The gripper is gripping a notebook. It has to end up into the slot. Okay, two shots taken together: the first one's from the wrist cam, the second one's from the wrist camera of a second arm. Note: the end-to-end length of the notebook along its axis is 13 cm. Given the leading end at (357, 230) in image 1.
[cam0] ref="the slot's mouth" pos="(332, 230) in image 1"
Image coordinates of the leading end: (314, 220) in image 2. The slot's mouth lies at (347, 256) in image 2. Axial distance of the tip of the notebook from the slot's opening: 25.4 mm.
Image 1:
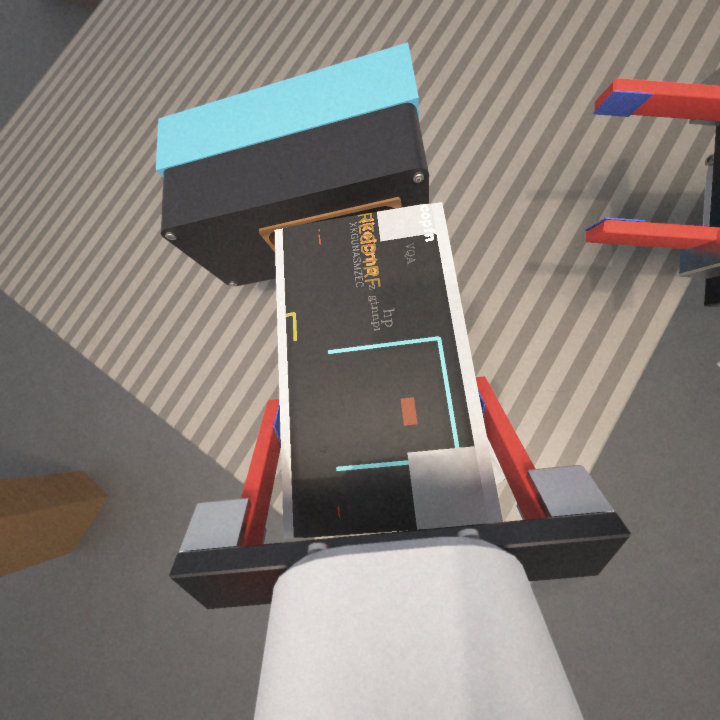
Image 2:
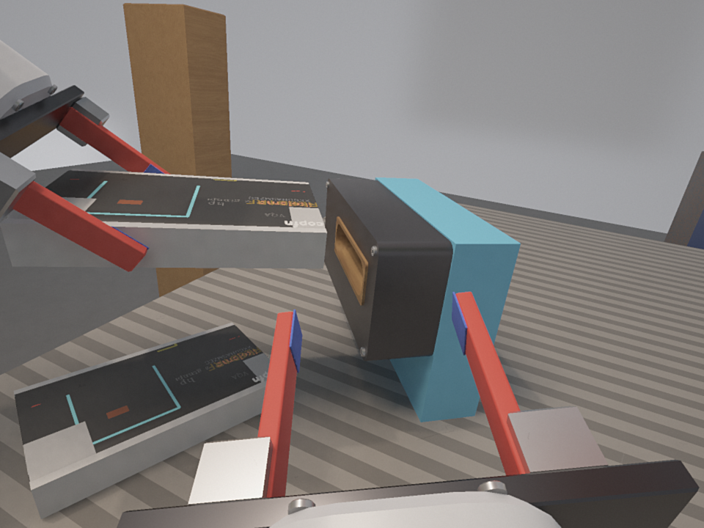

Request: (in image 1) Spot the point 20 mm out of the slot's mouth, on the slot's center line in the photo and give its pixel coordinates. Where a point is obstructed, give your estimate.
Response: (335, 259)
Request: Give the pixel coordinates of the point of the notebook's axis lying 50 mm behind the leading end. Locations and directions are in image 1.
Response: (368, 327)
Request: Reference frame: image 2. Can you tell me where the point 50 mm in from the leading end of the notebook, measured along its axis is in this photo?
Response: (220, 216)
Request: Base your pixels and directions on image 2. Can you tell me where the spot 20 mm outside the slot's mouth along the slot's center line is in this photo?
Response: (316, 256)
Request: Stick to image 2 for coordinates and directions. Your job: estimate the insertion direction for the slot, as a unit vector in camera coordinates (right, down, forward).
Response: [0.97, -0.02, 0.24]
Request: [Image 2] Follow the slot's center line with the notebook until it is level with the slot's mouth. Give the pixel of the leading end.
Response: (358, 220)
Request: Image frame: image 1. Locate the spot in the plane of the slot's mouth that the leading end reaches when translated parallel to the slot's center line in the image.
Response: (352, 185)
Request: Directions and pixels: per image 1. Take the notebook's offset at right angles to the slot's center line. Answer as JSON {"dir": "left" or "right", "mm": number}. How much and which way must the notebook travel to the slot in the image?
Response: {"dir": "left", "mm": 13.2}
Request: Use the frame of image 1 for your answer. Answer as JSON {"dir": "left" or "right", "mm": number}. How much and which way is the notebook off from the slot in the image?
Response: {"dir": "right", "mm": 13.2}
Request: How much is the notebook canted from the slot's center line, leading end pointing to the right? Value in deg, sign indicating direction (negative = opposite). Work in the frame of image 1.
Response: 1
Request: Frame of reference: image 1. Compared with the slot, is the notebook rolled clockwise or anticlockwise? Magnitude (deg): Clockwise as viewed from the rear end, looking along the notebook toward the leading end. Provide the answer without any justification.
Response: Clockwise, 4°
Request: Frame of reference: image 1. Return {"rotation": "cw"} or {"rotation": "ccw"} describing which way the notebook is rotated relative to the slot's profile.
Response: {"rotation": "cw"}
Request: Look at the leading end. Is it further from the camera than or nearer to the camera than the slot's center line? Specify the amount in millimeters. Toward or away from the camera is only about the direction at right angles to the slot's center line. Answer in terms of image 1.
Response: Nearer, 33.1 mm
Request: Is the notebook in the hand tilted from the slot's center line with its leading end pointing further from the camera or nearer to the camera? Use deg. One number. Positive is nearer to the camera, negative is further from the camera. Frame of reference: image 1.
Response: -1
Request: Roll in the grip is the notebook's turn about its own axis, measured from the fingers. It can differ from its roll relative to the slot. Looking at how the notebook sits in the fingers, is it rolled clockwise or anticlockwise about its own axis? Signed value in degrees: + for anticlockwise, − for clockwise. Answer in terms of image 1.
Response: 3
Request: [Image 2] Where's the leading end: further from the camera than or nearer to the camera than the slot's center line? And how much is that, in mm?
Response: Nearer, 28.4 mm
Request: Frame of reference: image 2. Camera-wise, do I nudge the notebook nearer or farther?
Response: farther
